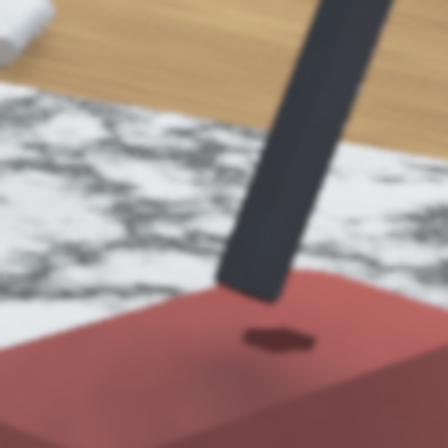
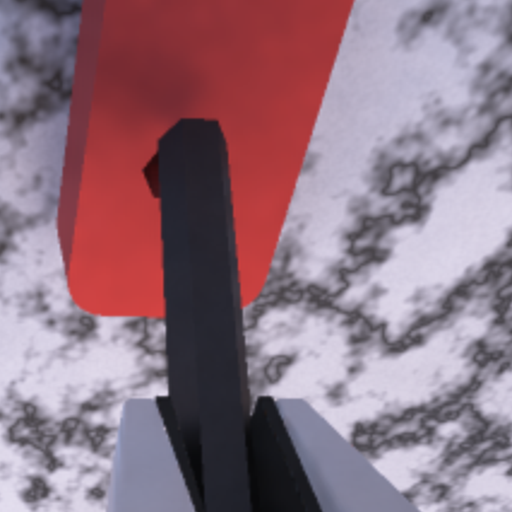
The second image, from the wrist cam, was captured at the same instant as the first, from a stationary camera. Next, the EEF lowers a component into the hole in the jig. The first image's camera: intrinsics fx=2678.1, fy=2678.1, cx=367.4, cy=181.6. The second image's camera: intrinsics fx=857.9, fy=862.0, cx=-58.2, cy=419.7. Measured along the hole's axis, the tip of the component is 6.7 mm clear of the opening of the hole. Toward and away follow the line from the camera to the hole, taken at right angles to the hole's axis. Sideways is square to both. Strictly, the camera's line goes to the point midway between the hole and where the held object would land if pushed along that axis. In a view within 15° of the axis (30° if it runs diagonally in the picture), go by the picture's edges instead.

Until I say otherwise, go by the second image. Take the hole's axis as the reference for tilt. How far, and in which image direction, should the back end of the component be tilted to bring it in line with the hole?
15° to the right
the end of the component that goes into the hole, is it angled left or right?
right
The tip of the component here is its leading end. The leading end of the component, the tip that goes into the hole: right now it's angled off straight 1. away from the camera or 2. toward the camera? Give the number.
2
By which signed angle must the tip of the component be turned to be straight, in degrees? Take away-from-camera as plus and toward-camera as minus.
+15°
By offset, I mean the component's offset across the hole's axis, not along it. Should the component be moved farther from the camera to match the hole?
Yes
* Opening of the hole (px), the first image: [278, 339]
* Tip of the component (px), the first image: [244, 293]
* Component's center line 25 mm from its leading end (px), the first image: [334, 60]
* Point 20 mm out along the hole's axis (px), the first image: [294, 153]
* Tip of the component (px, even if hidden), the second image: [191, 138]
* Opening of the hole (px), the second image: [175, 170]
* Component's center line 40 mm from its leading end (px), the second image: [212, 451]
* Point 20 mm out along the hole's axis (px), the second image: [212, 254]
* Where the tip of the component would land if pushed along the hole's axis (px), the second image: [180, 114]
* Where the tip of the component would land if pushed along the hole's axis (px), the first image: [239, 357]
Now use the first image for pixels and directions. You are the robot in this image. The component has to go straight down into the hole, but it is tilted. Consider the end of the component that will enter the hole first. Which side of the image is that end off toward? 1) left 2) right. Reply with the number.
1
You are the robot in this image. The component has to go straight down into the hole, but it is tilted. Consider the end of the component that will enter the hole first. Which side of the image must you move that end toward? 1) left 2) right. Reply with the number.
2
